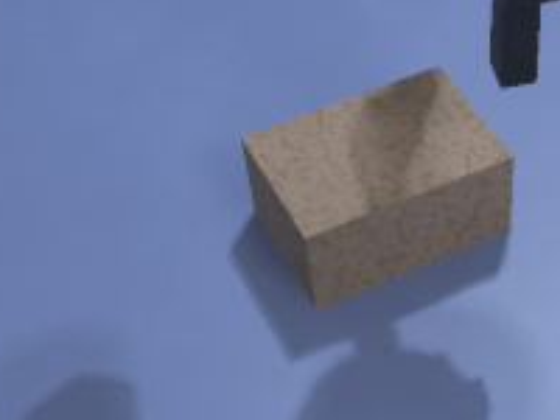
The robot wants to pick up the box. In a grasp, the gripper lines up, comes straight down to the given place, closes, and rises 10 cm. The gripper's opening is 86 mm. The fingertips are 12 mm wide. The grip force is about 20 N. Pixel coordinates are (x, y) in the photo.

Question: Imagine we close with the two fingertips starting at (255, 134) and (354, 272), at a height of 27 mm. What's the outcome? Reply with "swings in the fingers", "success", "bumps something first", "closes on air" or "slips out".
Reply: success
